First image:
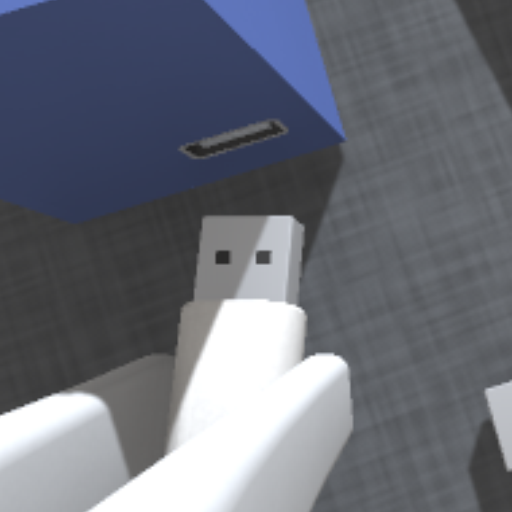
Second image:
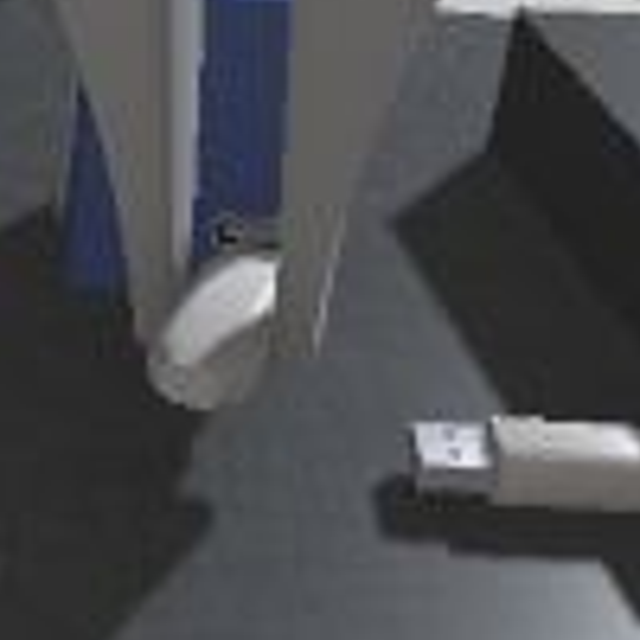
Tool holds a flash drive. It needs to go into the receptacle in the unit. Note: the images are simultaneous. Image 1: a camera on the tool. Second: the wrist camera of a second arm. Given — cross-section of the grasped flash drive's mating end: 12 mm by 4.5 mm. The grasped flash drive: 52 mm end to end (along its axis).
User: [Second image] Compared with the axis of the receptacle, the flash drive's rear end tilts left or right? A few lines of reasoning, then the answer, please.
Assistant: Leading end at [262, 261]
50 mm back along its center line: [192, 380]
If it were straight, that would be at [296, 433]
The difference has a component of 91.3 px left
At about 7.09 px/mm, that's 91.3 / 7.09 = 12.9 mm
Its rear end leans asin(12.9 / 50) = 15° that way, so its leading end points right
Final answer: Left
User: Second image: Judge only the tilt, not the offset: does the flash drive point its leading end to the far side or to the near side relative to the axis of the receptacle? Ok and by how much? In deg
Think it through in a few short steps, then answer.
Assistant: Leading end at [262, 261]
50 mm back along its center line: [192, 380]
If it were straight, that would be at [296, 433]
The difference has a component of 60.6 px to the near side
At about 5.9 px/mm, that's 60.6 / 5.9 = 10.3 mm
Its rear end leans asin(10.3 / 50) = 12° that way, so its leading end points to the far side
Final answer: 12° to the far side
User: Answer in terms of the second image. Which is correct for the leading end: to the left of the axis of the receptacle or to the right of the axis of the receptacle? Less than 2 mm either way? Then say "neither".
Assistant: neither
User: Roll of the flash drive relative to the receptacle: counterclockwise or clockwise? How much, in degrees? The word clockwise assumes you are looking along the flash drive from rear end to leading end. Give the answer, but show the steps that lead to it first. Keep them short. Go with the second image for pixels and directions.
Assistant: Across its leading end, its midline runs from [227, 253] to [298, 269]
Matched to the receptacle, that would run from [227, 253] to [298, 269]
So it's rolled about 0°
Final answer: 0°
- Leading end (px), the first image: [254, 220]
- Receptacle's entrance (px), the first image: [235, 139]
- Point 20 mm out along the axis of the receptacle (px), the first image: [273, 276]
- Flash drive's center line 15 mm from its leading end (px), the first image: [243, 330]
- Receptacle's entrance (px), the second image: [254, 233]
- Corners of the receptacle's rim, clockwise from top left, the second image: [219, 217], [292, 224], [288, 249], [215, 243]
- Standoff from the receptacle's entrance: 12.3 mm
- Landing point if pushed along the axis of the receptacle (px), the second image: [255, 225]
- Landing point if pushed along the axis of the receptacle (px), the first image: [230, 136]
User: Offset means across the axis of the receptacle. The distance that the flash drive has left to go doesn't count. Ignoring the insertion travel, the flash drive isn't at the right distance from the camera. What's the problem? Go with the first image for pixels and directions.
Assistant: It's too close to the camera.
